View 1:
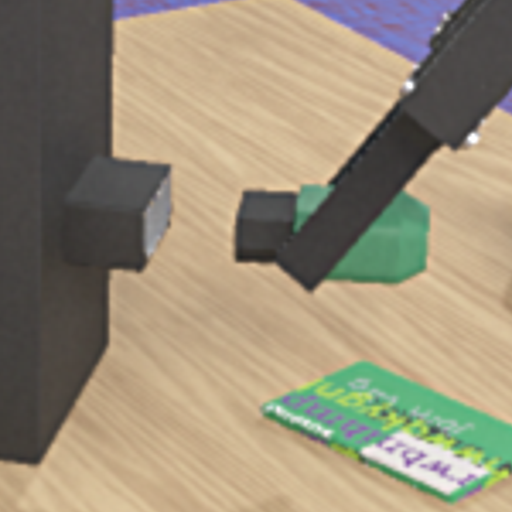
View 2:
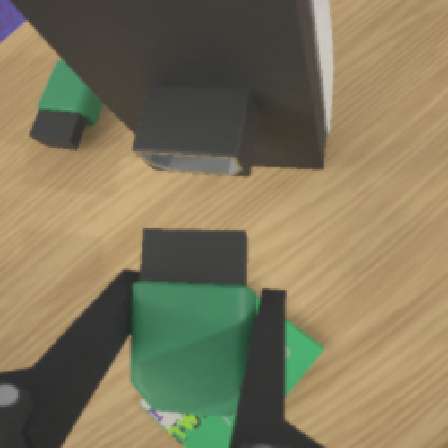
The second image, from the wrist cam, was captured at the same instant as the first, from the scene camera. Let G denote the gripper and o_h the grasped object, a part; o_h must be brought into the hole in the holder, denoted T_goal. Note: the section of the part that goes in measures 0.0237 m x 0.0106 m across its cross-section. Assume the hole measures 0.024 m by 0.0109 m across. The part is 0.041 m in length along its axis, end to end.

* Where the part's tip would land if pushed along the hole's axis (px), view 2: (209, 167)
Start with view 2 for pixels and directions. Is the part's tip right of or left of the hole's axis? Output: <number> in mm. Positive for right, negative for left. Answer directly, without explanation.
4.5
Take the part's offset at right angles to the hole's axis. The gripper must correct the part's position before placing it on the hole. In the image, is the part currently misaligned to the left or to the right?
To the right
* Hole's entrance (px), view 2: (191, 164)
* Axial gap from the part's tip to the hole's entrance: 16.8 mm
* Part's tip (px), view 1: (238, 227)
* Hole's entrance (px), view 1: (158, 217)
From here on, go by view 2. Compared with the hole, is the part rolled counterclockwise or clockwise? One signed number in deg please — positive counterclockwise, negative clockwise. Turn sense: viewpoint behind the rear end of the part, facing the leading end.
-7
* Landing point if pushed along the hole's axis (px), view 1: (162, 218)
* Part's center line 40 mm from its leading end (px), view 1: (424, 238)
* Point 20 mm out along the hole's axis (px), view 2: (176, 244)
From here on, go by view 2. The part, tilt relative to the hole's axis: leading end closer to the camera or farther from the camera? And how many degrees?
Farther, 3°
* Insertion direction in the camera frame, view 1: [-0.98, -0.14, 0.15]
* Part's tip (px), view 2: (197, 234)
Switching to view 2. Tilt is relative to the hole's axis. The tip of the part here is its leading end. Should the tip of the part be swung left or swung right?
It should be swung right.
